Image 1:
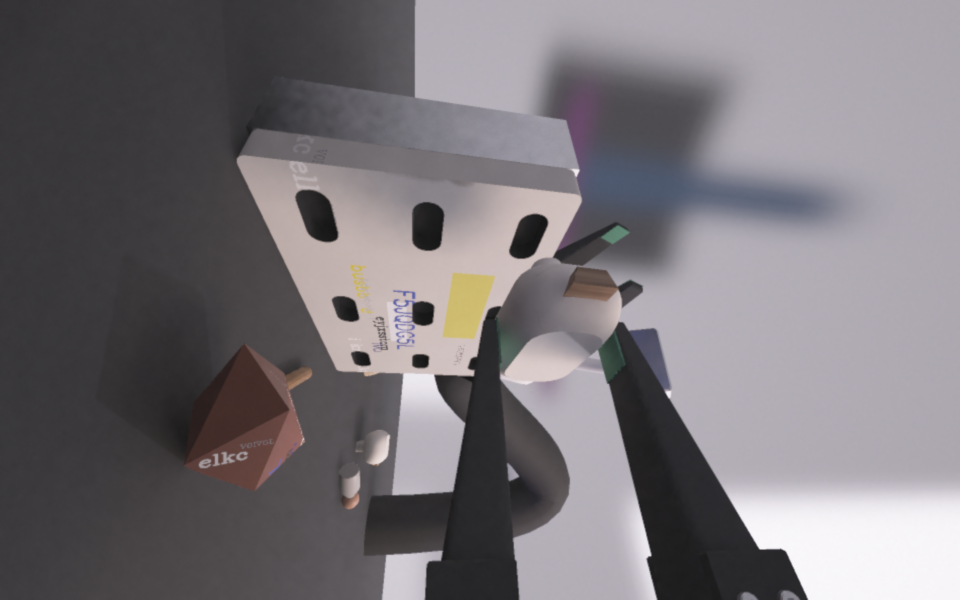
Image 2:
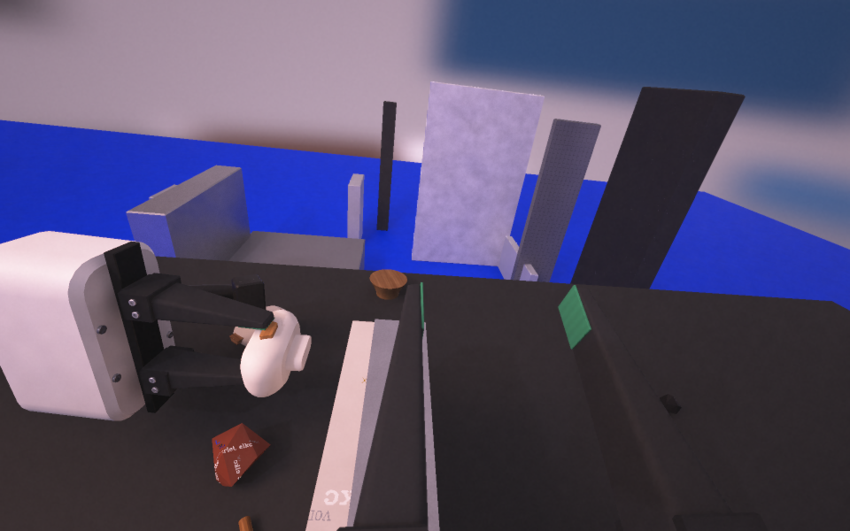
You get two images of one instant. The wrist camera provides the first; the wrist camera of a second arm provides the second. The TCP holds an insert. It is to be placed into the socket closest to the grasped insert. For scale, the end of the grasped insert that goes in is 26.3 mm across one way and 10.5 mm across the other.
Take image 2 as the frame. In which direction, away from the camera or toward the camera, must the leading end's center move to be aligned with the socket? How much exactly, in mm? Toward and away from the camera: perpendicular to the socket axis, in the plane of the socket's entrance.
toward, 5.7 mm
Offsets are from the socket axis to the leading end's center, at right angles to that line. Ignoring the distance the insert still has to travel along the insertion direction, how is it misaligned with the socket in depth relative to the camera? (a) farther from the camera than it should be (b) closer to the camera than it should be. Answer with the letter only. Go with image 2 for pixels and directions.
a
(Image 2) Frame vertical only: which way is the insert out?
Toward the top
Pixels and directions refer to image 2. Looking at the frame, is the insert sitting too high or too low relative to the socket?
Too high
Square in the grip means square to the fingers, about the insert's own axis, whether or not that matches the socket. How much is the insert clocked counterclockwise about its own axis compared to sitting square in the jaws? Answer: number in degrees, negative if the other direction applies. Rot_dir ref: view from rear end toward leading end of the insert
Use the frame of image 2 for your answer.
-8
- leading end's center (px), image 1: (538, 278)
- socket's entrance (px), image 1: (527, 238)
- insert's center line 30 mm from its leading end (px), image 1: (548, 355)
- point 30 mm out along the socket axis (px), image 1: (535, 297)
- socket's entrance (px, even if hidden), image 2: (347, 362)
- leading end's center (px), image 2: (306, 352)
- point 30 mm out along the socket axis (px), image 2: (297, 359)
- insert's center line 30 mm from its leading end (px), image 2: (257, 349)
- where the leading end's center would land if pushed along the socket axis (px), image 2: (348, 355)
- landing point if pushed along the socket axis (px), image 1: (530, 225)
